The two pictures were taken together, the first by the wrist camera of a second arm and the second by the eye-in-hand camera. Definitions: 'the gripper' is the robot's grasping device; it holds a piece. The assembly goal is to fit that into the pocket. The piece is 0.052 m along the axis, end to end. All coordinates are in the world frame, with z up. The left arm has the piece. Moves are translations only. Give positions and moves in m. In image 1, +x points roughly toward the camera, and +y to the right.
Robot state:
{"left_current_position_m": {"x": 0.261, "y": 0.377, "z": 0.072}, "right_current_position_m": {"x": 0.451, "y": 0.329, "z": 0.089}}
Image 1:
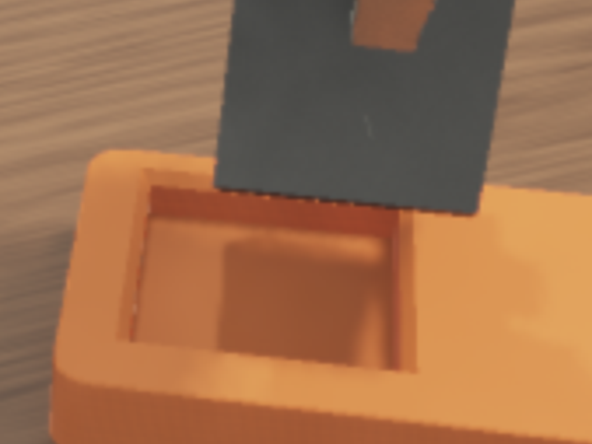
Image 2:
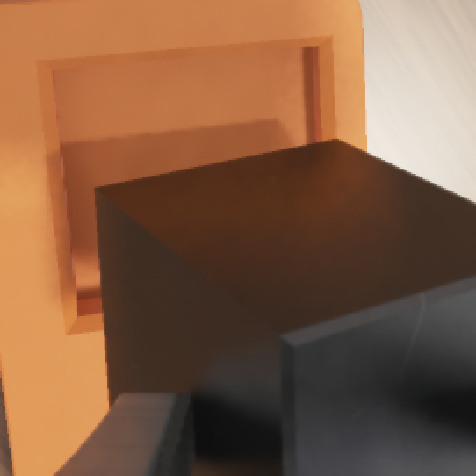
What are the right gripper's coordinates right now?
{"x": 0.451, "y": 0.329, "z": 0.089}
